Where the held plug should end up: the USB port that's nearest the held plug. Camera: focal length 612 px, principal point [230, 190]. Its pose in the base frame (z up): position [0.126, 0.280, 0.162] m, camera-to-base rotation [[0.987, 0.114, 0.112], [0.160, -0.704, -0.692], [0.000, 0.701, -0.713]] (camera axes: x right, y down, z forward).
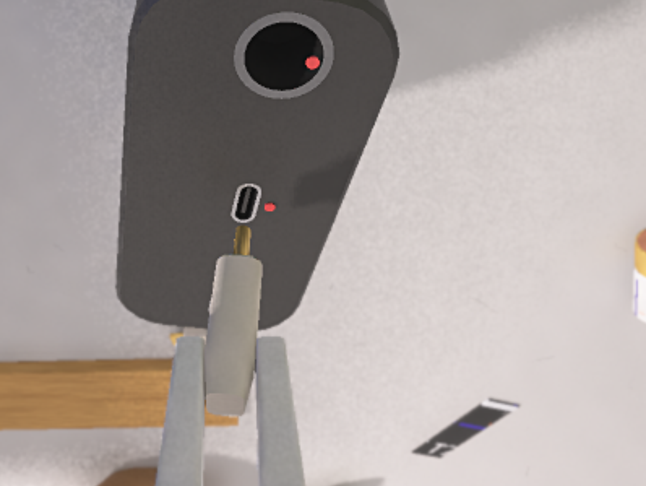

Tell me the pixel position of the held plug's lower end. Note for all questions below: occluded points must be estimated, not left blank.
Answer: [243, 238]

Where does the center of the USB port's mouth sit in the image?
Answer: [246, 203]

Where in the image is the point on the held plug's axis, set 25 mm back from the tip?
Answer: [228, 374]

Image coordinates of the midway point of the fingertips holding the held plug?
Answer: [230, 348]

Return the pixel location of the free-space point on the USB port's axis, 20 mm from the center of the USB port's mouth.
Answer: [248, 292]

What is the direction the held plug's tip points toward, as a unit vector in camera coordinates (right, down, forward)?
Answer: [0.10, -0.76, 0.64]

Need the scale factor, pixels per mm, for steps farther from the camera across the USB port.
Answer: 3.8

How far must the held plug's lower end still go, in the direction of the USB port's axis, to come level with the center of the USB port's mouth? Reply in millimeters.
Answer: 8 mm

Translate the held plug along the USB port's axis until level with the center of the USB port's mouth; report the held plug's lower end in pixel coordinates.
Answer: [242, 205]

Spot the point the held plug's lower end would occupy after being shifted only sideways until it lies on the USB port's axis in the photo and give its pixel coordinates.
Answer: [247, 236]

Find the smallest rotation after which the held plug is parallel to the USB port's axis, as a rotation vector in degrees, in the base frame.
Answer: [-6, 5, 0]

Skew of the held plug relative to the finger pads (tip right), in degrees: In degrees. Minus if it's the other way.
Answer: +6

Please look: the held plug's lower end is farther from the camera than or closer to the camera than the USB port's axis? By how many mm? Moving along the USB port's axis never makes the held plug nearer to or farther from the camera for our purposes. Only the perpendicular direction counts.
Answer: farther, 1 mm

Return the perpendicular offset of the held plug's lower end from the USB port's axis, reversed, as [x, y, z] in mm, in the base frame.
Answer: [0.6, 0.6, 0.0]

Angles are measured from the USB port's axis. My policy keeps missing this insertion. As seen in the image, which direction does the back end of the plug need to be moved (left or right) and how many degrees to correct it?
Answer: Right, 6 degrees

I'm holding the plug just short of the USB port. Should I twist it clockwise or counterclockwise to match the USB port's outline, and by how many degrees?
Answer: Clockwise, 9 degrees.

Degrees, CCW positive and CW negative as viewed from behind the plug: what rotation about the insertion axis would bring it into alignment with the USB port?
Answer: -9°

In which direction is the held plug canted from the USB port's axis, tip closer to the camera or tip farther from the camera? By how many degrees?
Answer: closer, 5 deg

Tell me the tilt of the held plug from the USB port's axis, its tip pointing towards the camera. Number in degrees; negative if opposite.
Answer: +5

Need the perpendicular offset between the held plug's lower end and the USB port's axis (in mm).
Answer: 1 mm

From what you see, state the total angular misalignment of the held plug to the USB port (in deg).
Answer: 8 deg
